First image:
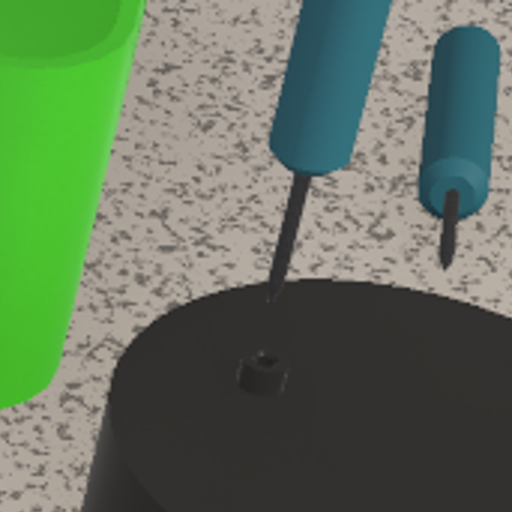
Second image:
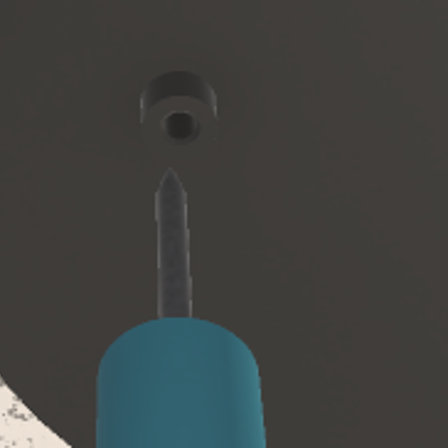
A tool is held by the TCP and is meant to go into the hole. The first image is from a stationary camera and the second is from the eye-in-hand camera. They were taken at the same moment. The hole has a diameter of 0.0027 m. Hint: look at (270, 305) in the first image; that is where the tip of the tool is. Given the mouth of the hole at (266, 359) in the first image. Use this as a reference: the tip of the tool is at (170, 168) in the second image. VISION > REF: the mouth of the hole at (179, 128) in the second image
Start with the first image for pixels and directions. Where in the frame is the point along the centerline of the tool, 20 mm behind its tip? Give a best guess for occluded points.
(303, 175)
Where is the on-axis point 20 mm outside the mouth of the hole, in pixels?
(300, 231)
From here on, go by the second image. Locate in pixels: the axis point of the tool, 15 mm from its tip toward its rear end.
(174, 293)
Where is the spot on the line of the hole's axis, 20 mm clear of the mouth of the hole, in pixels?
(191, 280)
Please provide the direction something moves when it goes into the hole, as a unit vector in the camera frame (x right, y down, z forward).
[0.02, -0.42, 0.91]
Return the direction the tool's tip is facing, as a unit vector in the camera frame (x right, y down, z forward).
[0.03, -0.43, 0.90]
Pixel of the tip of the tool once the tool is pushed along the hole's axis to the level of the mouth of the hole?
(166, 115)
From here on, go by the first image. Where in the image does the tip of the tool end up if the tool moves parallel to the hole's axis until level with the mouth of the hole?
(257, 353)
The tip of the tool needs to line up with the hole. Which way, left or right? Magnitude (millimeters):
1.4 mm right
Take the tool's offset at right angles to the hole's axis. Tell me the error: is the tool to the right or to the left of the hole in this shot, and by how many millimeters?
To the left, 1.4 millimeters
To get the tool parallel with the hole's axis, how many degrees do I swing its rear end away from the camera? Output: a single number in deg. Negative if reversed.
+1
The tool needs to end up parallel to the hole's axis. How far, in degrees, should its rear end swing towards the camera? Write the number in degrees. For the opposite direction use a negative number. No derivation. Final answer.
-1
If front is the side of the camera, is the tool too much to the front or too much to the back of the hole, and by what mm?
Too much to the back, 1.0 mm.
